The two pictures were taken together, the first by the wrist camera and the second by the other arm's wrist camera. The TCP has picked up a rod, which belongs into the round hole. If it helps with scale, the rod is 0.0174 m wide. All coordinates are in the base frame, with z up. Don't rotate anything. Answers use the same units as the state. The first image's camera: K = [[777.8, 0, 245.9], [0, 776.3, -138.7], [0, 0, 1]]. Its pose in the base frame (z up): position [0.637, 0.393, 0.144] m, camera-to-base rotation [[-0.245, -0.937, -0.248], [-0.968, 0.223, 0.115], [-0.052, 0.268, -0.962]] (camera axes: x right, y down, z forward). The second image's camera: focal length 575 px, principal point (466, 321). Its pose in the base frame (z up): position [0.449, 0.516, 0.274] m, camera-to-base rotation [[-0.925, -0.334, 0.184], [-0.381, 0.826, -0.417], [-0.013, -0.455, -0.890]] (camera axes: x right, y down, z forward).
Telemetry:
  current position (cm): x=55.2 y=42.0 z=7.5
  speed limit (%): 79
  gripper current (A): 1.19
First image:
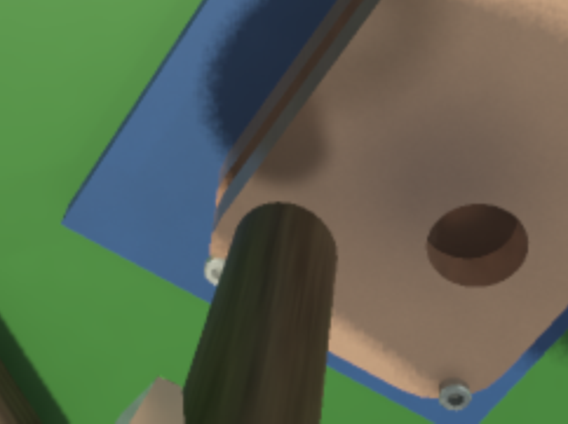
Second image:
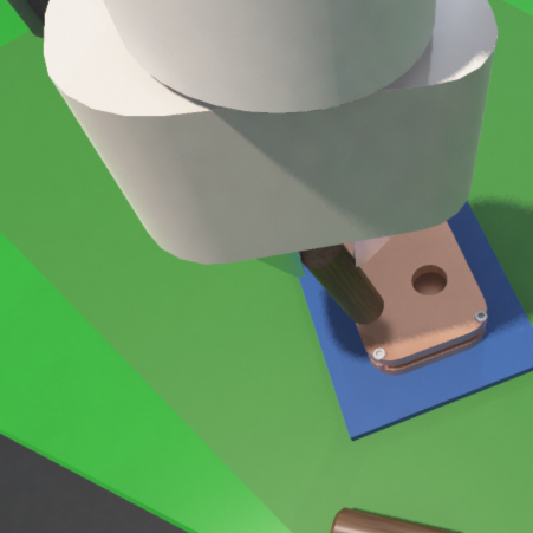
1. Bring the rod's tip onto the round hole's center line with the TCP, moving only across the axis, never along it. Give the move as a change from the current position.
x=-1.7 y=-3.1 z=0.0

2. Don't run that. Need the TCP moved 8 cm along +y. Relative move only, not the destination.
x=0.0 y=8.0 z=0.0
